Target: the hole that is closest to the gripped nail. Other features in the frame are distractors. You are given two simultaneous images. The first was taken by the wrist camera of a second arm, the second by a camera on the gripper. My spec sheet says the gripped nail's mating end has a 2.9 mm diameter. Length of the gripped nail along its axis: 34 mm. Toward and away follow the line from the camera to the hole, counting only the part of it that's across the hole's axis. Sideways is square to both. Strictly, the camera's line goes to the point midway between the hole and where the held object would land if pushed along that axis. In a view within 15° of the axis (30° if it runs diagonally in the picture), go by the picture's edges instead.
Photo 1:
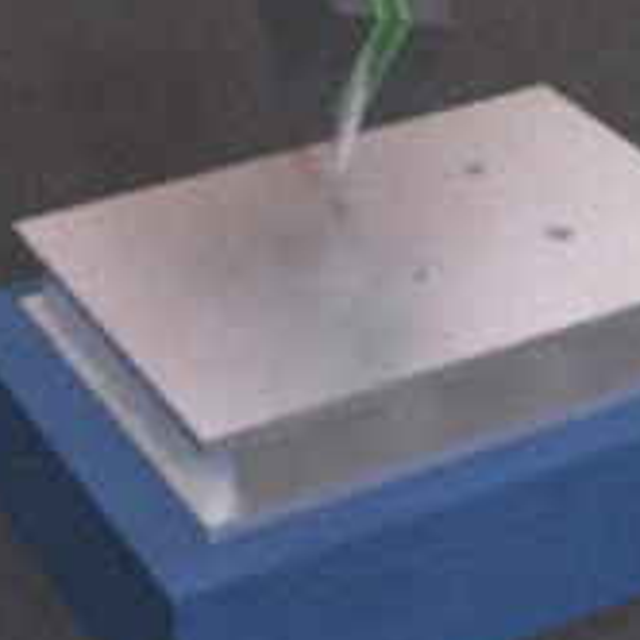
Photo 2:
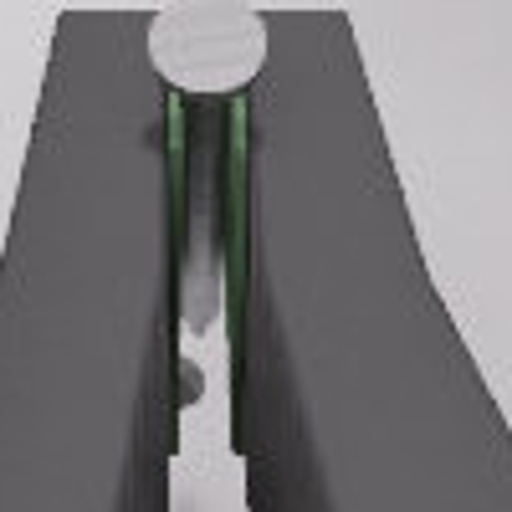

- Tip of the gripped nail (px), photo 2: (199, 335)
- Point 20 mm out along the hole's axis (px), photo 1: (331, 72)
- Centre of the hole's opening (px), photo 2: (177, 380)
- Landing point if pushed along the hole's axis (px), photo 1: (336, 208)
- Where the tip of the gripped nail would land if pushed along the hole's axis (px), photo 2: (177, 374)
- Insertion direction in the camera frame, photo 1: [0.00, 0.94, 0.33]
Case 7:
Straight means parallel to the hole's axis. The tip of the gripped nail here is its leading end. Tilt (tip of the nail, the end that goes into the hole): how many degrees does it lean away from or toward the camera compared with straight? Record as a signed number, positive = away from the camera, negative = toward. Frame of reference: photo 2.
11.3°
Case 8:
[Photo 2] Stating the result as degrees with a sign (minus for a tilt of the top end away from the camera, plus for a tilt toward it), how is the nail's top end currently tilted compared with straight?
+11.3°
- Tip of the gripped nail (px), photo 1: (335, 176)
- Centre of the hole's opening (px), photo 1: (335, 207)
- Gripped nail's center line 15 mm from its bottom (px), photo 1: (359, 71)
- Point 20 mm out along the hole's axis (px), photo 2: (271, 211)
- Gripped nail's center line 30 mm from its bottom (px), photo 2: (206, 81)
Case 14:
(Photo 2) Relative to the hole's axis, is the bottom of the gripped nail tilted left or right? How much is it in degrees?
Right, 12.1°
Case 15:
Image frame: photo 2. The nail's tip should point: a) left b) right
a
